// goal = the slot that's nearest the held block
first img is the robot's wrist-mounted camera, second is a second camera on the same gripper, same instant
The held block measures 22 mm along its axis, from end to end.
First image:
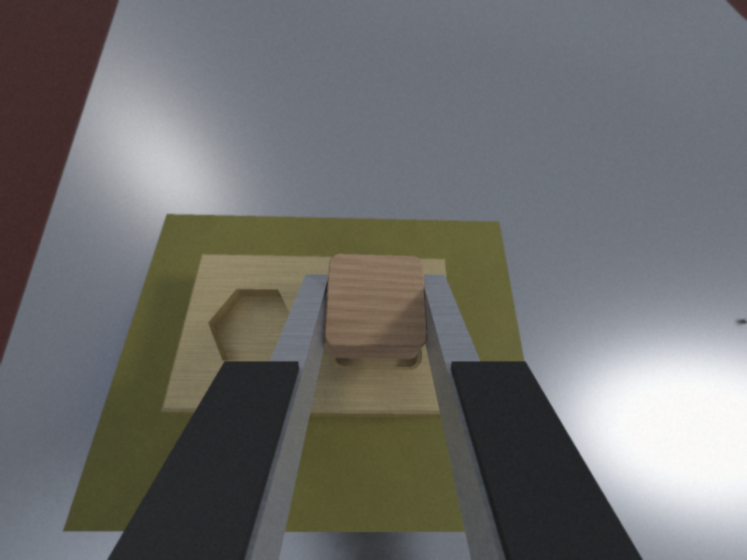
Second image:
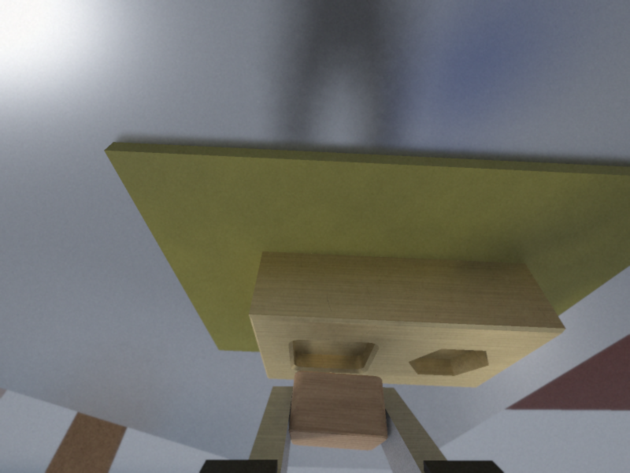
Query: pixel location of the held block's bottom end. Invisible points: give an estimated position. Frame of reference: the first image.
(373,316)
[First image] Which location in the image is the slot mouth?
(376,325)
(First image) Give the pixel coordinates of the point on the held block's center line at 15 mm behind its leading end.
(375,303)
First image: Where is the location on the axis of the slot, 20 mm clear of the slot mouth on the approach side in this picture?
(378,311)
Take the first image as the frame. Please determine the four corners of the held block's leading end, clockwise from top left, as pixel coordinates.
(334,277), (412,279), (416,357), (329,356)
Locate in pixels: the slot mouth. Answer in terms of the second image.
(331,358)
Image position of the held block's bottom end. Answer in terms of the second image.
(335,386)
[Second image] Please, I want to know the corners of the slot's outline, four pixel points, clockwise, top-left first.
(291,340), (377,344), (363,372), (294,369)
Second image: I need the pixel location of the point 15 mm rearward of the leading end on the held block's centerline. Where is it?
(335,422)
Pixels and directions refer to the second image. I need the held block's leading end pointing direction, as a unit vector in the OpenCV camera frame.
[0.06, -0.73, 0.68]
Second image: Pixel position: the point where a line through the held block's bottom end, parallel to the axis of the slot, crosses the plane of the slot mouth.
(334,358)
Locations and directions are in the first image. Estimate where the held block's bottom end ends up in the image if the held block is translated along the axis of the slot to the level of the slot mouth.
(372,324)
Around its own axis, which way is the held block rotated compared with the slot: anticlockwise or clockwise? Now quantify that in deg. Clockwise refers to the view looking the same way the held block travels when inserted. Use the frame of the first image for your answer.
0.4 deg anticlockwise
